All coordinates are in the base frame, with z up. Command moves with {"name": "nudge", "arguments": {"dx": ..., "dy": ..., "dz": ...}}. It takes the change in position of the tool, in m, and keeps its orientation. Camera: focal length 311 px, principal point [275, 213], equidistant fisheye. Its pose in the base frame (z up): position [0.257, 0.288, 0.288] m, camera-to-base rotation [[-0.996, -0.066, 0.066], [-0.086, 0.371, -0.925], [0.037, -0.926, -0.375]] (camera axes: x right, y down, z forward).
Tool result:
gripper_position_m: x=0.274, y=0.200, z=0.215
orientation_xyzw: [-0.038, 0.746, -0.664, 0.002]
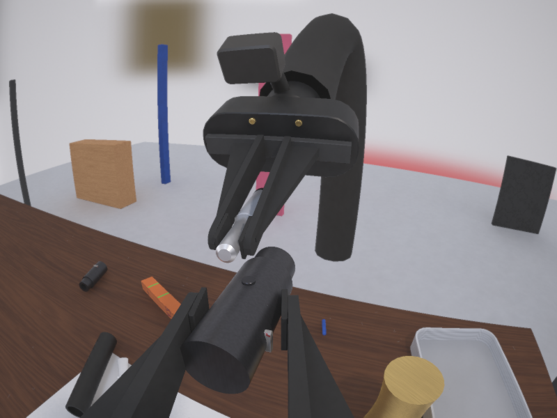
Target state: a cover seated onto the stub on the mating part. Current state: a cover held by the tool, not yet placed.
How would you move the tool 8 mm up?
{"name": "nudge", "arguments": {"dx": 0.000, "dy": 0.000, "dz": 0.008}}
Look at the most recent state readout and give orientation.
[-0.038, 0.746, -0.664, 0.002]
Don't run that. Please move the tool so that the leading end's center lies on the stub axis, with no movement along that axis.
{"name": "nudge", "arguments": {"dx": 0.024, "dy": -0.002, "dz": 0.000}}
